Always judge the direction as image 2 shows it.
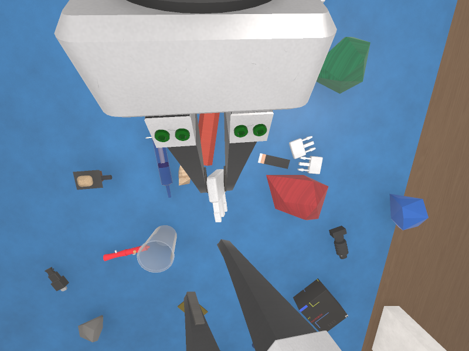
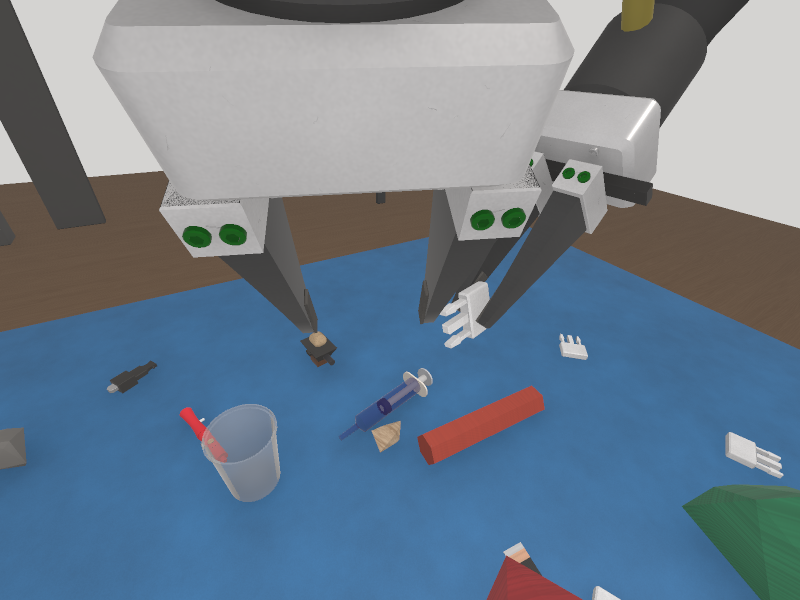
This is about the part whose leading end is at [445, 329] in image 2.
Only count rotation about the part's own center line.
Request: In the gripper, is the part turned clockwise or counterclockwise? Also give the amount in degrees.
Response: 18° counterclockwise

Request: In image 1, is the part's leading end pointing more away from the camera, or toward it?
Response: away

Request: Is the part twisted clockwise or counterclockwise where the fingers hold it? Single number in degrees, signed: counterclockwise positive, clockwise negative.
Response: 18
